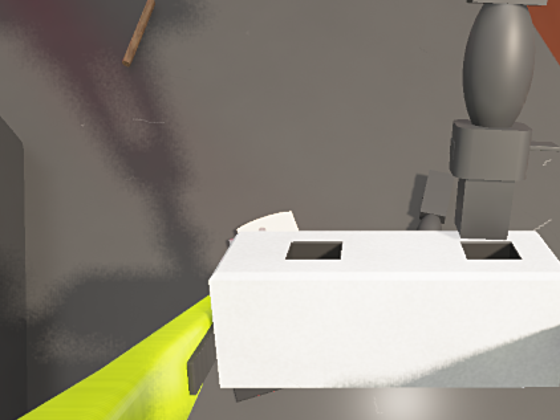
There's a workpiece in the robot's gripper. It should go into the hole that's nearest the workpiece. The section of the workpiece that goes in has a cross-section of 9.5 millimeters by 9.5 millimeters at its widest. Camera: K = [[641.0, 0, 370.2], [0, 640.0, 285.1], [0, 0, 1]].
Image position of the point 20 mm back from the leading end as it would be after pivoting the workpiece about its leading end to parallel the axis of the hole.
[486, 133]

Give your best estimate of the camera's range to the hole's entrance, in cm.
12.5 cm

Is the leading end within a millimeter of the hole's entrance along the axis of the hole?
yes

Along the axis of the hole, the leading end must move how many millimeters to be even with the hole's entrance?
0.3 mm

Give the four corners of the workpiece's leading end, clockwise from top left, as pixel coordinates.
[455, 224], [497, 226], [505, 240], [460, 238]

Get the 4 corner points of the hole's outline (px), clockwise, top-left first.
[460, 241], [510, 241], [521, 259], [467, 259]

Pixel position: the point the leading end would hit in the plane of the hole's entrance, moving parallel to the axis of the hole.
[479, 233]

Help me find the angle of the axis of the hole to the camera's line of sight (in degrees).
70.6

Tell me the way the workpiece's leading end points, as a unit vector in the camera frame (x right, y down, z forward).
[-0.04, 0.92, 0.39]

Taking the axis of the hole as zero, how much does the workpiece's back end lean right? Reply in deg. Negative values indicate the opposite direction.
+2.2

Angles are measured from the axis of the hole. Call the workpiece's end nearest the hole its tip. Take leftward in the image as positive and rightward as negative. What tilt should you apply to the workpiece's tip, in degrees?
-2.2°

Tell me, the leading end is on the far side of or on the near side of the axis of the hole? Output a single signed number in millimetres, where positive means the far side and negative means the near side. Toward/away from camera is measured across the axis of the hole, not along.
+9.6

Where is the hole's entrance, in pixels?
[490, 250]
